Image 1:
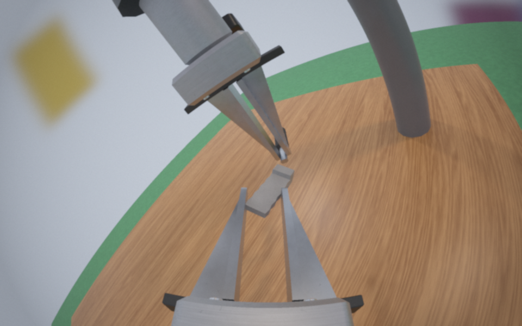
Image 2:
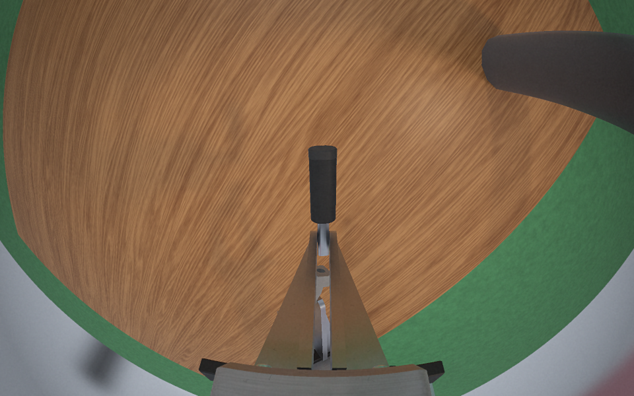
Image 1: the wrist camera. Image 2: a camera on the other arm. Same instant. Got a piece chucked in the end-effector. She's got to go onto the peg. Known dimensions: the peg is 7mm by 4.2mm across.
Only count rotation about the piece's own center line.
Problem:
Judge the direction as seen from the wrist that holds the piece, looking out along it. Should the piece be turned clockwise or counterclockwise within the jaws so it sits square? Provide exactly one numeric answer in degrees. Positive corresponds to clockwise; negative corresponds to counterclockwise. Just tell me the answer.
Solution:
-6

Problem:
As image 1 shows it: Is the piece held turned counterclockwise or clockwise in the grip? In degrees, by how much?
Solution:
clockwise, 6°
